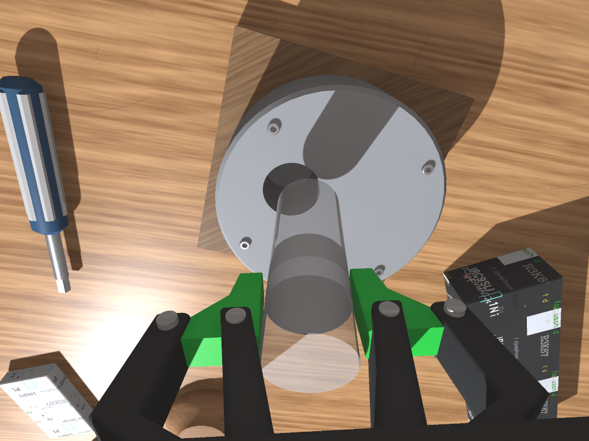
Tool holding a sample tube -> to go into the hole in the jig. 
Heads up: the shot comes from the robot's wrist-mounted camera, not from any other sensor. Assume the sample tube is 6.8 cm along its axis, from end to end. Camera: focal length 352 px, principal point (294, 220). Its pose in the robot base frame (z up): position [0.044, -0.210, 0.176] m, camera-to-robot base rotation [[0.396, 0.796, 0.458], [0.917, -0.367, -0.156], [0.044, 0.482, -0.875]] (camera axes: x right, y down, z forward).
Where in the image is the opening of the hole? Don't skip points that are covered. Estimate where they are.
(291, 190)
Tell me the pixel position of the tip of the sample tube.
(308, 204)
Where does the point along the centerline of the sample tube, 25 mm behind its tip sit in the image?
(308, 245)
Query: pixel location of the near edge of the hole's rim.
(287, 163)
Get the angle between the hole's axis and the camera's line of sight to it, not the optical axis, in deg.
24
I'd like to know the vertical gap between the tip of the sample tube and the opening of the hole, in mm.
13.1
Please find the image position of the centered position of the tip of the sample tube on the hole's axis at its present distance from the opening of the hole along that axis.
(292, 204)
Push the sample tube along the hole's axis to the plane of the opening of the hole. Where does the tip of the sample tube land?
(305, 190)
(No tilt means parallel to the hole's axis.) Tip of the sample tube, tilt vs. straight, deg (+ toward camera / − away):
6°
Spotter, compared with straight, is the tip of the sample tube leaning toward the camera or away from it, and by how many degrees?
Toward the camera, 6°
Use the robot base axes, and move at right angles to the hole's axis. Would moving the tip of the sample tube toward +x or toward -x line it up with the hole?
-x
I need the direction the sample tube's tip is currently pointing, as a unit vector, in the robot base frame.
[-0.07, 0.11, -0.99]
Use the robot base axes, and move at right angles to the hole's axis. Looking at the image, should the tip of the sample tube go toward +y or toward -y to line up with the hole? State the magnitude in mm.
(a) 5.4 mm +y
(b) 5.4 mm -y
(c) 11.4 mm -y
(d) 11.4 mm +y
b
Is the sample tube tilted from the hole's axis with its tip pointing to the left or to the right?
right
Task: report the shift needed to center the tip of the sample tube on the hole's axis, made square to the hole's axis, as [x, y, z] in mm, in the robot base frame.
[-2.4, -5.4, 0.0]
